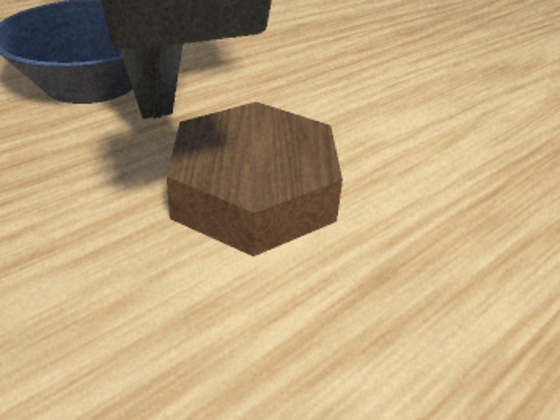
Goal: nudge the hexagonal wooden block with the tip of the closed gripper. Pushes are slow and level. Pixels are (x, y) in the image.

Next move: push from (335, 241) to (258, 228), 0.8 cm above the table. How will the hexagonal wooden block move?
It slides, and turns clockwise by about 20° (seen from above).
